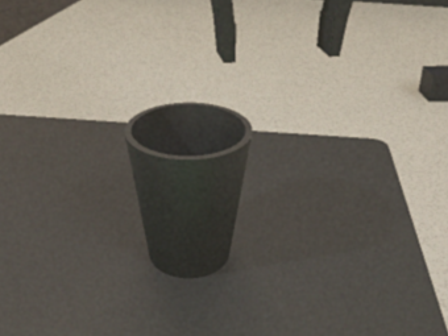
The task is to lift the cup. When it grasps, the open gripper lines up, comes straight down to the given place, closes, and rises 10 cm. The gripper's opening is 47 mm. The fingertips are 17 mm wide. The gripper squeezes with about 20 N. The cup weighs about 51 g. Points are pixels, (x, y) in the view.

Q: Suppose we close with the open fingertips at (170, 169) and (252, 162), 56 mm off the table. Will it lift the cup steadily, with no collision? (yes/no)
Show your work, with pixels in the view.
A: Way in: clear.
The fingers overlap it by 26 mm from their tips.
Width at the pads: 5 mm
Once gripped, the pads press on it about 5° from head-on.
Weight: about 51 g
Center of mass: (189, 196), 31 mm horizontally from the middle of where it's gripped
The pads can hold that.
Answer: yes
